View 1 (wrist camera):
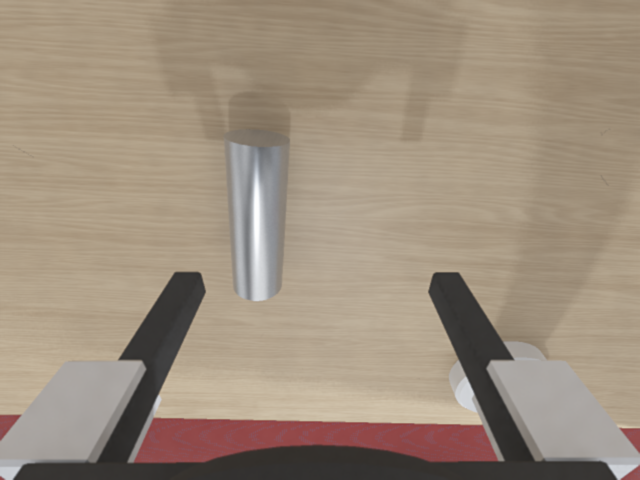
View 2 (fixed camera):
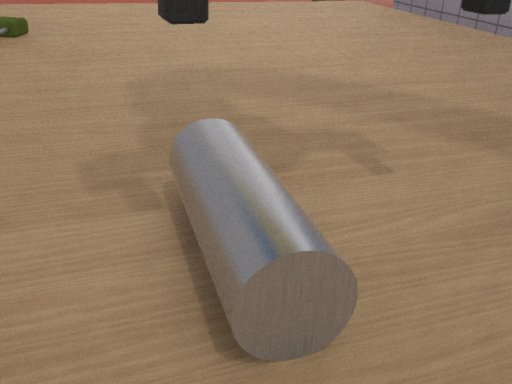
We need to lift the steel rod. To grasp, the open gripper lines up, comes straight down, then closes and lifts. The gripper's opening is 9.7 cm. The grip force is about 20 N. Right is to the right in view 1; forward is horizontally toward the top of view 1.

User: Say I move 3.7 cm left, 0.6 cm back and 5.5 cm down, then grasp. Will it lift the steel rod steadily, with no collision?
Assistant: No.

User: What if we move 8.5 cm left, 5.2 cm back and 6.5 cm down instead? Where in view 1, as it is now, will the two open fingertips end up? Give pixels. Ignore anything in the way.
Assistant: (129, 277) and (266, 277)

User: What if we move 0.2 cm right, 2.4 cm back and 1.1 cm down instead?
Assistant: (226, 304) and (418, 304)

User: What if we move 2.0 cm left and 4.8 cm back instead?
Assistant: (184, 352) and (372, 352)
